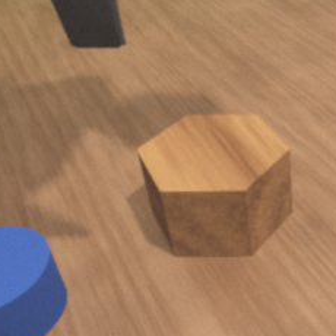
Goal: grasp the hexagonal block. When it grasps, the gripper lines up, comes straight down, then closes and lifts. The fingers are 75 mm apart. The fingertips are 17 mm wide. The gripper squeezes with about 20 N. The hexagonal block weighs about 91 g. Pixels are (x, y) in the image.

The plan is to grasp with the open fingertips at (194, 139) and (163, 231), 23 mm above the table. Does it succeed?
Yes.
